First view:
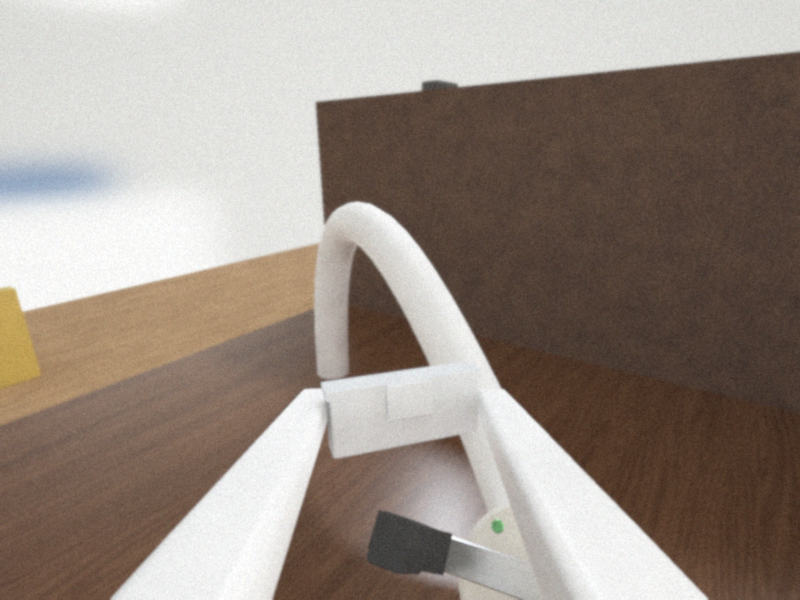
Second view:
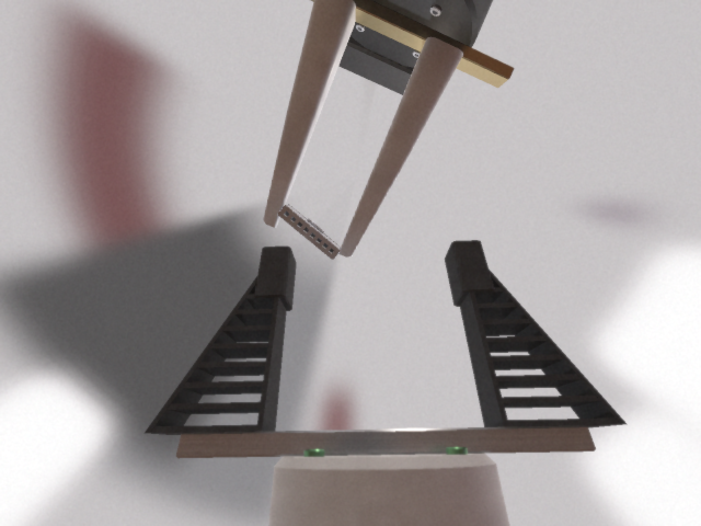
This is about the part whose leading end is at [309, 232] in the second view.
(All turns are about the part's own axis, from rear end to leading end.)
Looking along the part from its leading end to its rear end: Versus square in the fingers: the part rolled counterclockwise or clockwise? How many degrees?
clockwise, 18°
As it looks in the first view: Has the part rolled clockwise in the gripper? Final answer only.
no
